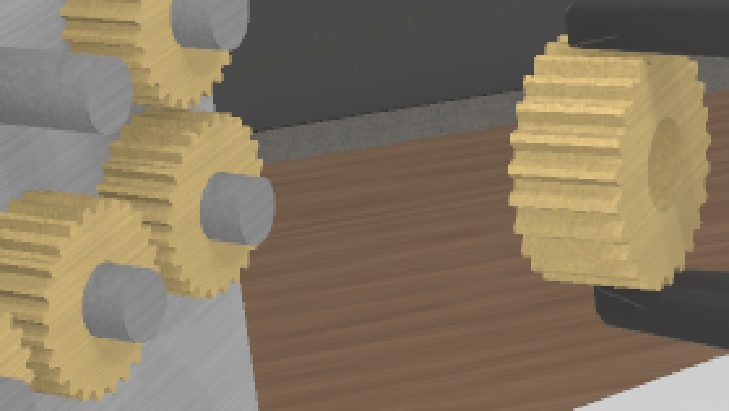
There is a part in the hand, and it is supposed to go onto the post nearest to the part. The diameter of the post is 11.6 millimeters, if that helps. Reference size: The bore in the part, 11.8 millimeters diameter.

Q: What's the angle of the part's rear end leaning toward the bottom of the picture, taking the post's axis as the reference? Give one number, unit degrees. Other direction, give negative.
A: -2

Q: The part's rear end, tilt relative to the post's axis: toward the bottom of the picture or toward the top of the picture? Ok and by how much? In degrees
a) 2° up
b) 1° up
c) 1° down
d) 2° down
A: a

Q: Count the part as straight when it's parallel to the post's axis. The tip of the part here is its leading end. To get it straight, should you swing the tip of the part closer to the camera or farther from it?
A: closer

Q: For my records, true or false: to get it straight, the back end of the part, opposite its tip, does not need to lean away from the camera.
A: False

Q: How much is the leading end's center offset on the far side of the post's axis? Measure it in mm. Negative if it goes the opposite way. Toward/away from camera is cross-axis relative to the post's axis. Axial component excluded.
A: -3.8

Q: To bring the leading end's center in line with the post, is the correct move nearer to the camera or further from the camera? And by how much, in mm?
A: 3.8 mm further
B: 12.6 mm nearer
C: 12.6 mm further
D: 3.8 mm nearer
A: A

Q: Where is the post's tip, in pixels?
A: (110, 95)

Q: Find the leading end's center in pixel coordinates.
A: (562, 158)

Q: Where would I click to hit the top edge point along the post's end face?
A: (114, 56)

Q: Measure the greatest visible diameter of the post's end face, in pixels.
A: 79 px

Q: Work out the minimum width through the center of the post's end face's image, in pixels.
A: 45 px

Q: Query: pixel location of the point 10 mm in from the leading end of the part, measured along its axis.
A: (635, 162)

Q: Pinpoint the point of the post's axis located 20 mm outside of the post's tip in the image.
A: (228, 107)

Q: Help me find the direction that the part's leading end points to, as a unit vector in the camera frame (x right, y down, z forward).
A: [-0.87, -0.06, 0.49]

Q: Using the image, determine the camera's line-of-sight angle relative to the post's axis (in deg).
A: 56°

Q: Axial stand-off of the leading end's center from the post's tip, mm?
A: 72.3 mm

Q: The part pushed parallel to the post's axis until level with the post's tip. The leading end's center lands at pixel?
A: (93, 110)
